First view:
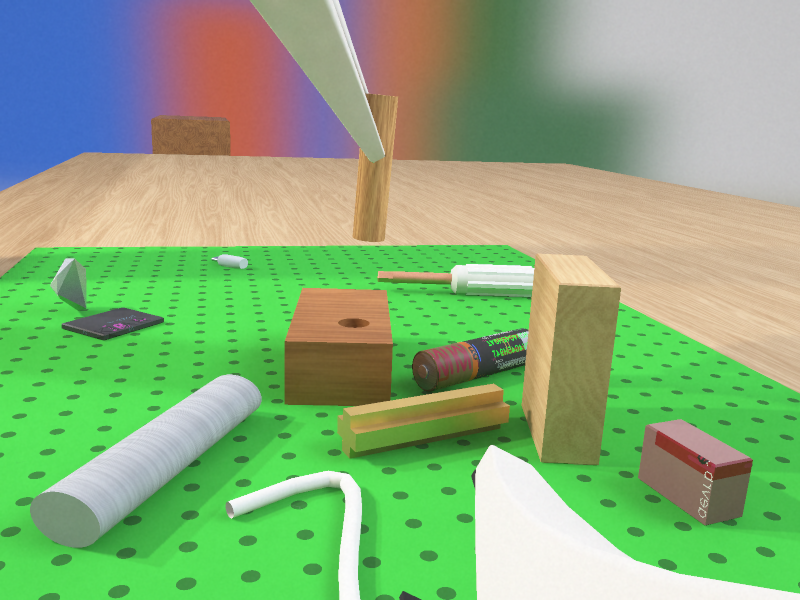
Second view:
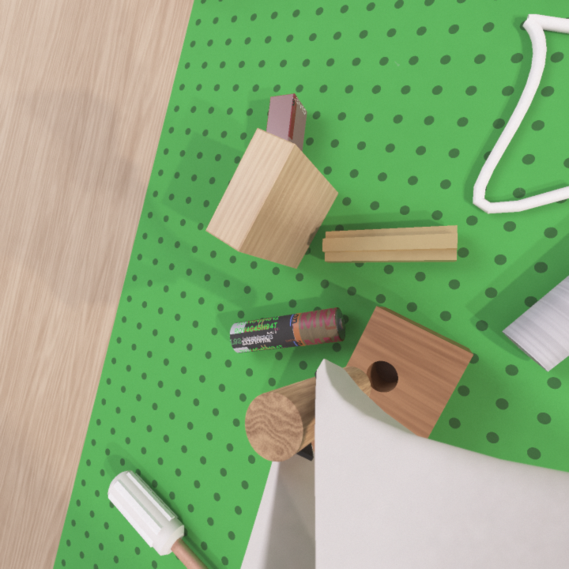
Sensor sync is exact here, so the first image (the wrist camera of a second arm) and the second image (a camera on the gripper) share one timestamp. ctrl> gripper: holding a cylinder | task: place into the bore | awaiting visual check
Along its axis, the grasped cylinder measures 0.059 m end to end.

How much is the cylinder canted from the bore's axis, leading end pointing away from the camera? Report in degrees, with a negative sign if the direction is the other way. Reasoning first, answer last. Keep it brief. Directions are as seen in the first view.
If it were straight, the cylinder would be seen about 80° from end-on
It's seen about 78° from end-on
Its rear end leans 80 - 78 = 2° nearer to the camera, so its leading end points further from the camera
=> 2
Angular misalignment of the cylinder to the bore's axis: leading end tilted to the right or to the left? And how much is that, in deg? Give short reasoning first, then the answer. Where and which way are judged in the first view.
Leading end at (368, 238)
50 mm back along its center line: (379, 118)
If it were straight, that would be at (372, 118)
The difference has a component of 6.8 px to the right
At about 2.44 px/mm, that's 6.8 / 2.44 = 2.8 mm
Its rear end leans asin(2.8 / 50) = 3° that way, so its leading end points to the left
=> Left, 3°
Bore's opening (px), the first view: (353, 322)
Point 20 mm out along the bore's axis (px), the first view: (355, 279)
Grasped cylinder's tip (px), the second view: (351, 385)
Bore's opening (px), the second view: (382, 376)
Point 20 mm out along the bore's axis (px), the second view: (374, 384)
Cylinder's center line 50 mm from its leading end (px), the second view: (292, 416)
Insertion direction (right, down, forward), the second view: [0.41, 0.08, 0.91]
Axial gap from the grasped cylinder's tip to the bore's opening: 38.1 mm
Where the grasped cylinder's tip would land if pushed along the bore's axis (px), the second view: (371, 370)
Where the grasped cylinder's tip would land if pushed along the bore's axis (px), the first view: (365, 323)
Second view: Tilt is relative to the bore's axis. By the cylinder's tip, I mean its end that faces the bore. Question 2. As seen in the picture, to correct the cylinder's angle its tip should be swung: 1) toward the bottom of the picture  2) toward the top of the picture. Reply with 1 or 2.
2
